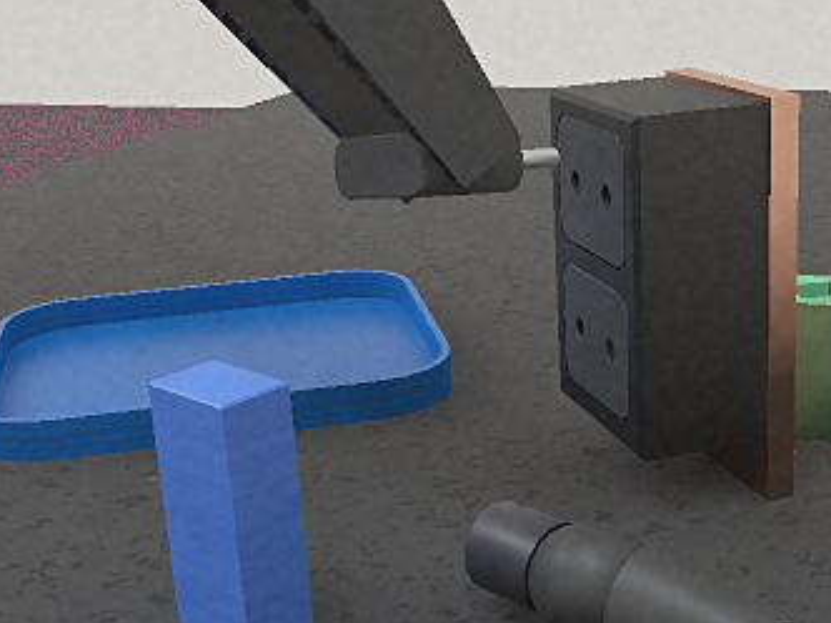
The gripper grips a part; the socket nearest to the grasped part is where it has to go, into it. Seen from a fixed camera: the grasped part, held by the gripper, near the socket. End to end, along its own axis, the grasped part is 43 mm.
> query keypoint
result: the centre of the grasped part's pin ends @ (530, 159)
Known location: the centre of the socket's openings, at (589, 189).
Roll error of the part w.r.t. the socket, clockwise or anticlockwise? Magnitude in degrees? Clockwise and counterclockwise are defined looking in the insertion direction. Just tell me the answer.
10° anticlockwise
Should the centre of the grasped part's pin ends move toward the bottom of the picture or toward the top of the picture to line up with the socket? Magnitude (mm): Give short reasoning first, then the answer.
Tip at (530, 159), socket at (589, 189)
Gap along the axis ≈ 14.5 mm
Pushed straight in, it lands at (586, 152)
Its miss has a component of 37.1 px toward the top of the picture
Scale that way ≈ 4.14 px/mm
Offset = 37.1 / 4.14 = 9.0 mm
Final answer: 9.0 mm down
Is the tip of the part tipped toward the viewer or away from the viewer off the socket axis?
Away
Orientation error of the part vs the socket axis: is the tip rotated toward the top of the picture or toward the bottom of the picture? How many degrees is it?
3° down
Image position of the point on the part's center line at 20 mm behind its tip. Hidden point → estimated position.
(461, 162)
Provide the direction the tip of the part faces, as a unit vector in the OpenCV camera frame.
[0.80, -0.11, 0.58]
